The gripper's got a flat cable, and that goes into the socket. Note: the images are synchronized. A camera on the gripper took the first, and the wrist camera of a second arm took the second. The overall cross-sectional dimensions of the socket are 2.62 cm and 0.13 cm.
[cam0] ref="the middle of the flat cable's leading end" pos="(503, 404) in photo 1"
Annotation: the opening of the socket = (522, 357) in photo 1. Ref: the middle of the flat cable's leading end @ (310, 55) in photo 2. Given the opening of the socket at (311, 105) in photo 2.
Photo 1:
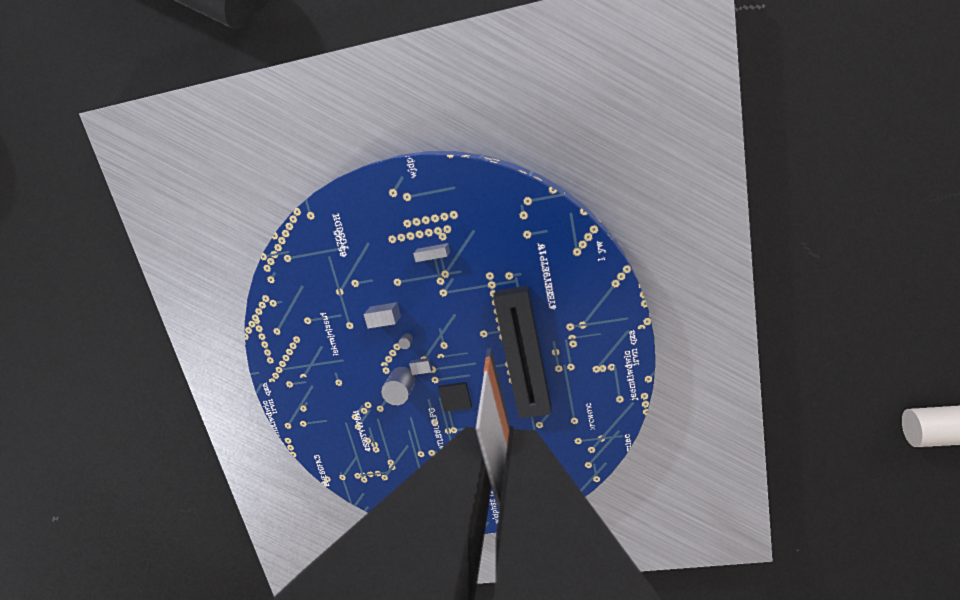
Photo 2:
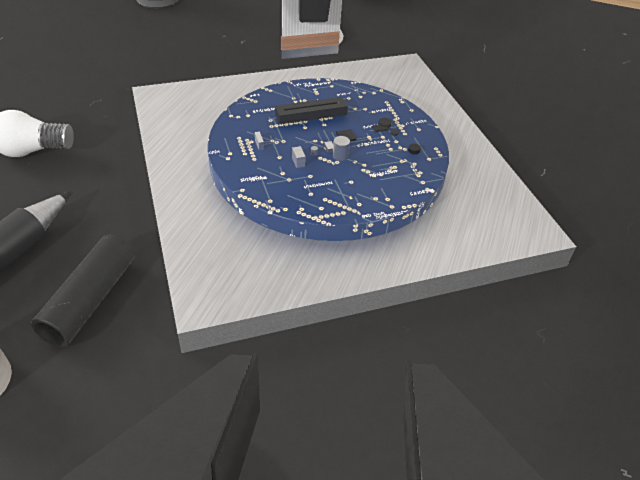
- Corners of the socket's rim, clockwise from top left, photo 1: (510, 308), (515, 307), (535, 403), (529, 404)
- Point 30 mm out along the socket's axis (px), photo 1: (513, 420)
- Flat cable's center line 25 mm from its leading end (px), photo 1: (497, 481)
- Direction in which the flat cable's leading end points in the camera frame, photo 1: [0.06, -0.35, 0.93]
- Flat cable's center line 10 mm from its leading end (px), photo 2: (311, 33)
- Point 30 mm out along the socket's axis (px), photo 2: (314, 47)
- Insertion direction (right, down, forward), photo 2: [-0.05, 0.71, 0.71]
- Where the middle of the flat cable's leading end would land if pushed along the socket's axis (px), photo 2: (308, 108)
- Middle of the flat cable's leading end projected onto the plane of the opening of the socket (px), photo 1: (513, 350)
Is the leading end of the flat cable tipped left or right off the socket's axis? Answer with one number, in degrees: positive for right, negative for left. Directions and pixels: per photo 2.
-0.3
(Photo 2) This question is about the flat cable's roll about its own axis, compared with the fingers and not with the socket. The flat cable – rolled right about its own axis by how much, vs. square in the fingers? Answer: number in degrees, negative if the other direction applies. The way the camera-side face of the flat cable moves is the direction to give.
+13.0
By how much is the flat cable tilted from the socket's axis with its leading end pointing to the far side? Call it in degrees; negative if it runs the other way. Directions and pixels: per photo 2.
-3.2
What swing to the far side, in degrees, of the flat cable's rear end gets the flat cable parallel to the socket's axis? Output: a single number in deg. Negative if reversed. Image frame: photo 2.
-3.2
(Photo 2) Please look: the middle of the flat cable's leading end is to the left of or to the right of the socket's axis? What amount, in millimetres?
Left, 1.6 mm
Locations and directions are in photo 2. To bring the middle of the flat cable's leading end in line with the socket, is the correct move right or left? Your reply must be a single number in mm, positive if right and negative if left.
+1.6
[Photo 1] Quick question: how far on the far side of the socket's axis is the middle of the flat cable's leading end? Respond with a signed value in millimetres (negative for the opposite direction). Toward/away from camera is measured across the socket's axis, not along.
-1.5
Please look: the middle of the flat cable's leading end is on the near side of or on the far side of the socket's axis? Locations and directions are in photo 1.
Near side
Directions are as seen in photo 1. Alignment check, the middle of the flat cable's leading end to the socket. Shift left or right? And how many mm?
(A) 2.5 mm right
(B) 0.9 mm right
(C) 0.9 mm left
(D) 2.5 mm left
A
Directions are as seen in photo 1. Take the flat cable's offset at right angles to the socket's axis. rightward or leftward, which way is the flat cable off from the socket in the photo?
leftward
